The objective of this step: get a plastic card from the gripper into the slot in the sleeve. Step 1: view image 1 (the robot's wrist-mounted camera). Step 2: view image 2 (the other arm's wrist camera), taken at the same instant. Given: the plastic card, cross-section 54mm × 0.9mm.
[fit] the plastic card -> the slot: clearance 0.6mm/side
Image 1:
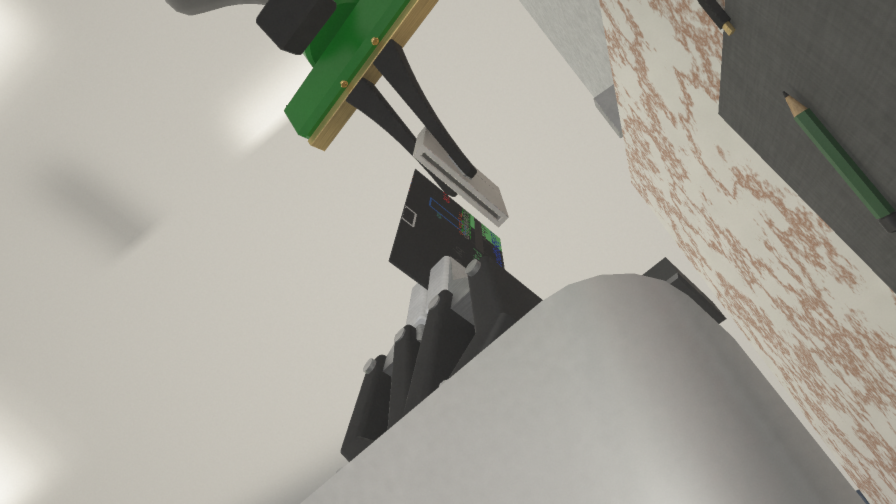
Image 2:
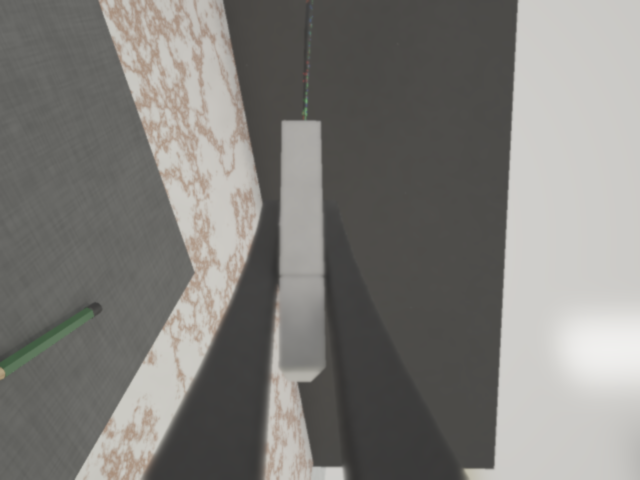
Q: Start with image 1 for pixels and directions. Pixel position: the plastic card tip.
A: (458, 205)
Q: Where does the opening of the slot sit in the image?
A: (462, 187)
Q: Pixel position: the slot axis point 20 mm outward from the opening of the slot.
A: (463, 200)
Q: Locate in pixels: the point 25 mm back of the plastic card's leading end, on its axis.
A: (458, 227)
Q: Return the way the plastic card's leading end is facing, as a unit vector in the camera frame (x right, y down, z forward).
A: [0.03, -0.48, 0.88]
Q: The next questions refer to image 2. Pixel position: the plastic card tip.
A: (304, 96)
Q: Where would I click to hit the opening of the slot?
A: (300, 183)
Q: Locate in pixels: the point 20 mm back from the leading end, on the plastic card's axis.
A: (308, 44)
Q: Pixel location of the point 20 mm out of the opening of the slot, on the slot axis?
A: (300, 124)
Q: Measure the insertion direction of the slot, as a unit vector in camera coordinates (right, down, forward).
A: [0.02, 0.94, -0.34]
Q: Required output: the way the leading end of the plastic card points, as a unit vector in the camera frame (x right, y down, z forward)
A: [-0.04, 0.94, -0.34]
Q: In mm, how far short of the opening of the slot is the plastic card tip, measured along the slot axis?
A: 28.6 mm
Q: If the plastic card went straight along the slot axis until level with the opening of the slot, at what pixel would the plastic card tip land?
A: (305, 179)
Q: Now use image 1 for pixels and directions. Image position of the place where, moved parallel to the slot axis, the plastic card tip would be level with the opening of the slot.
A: (457, 186)
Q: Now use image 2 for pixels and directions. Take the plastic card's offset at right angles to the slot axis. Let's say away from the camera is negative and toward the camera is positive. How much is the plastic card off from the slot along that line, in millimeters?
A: +2.4 mm
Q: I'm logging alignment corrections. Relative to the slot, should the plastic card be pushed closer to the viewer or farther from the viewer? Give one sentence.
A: It should be pushed farther from the viewer.
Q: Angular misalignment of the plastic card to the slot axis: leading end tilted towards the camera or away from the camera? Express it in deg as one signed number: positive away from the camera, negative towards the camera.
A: -0.2
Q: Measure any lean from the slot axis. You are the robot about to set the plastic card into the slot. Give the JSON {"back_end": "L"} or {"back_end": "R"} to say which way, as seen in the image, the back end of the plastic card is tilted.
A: {"back_end": "R"}
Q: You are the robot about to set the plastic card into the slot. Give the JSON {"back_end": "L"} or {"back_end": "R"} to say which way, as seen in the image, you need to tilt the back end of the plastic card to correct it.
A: {"back_end": "L"}
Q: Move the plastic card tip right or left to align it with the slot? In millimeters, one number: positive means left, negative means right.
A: 1.4
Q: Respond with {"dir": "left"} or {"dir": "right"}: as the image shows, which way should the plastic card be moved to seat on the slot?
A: {"dir": "left"}
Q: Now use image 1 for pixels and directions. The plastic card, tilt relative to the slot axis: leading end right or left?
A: right
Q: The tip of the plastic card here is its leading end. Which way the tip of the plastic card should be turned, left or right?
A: It should be turned to the left.
